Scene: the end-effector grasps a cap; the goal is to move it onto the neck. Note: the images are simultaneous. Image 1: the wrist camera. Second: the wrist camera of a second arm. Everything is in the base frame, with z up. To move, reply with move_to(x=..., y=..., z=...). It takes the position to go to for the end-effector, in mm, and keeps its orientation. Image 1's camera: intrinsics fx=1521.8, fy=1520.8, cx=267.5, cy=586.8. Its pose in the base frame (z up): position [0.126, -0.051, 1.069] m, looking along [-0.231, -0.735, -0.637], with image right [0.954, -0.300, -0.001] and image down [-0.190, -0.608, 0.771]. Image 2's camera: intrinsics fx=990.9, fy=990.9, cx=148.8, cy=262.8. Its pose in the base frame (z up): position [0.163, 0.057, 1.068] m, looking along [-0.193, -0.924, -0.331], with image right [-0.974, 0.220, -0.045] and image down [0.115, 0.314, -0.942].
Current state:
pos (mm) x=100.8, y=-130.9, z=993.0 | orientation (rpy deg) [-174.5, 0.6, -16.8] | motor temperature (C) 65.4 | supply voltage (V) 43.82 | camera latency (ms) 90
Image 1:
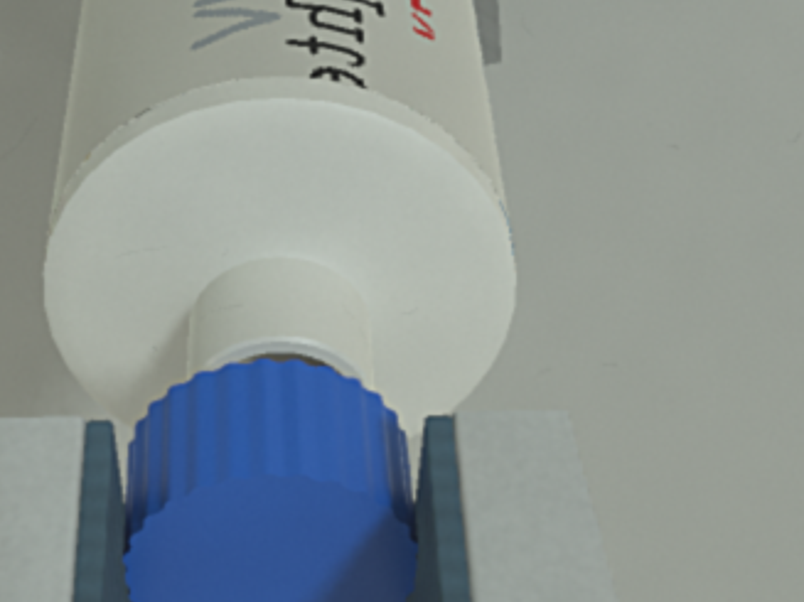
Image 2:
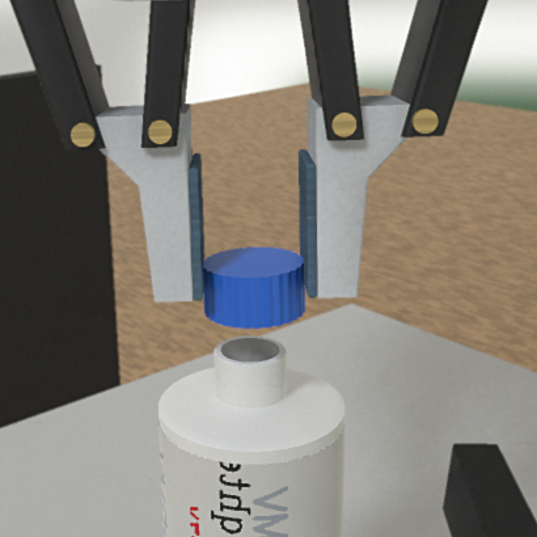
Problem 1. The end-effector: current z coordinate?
993.0

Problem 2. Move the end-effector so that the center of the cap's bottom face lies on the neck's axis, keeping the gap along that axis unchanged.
move_to(x=99.9, y=-137.3, z=993.0)
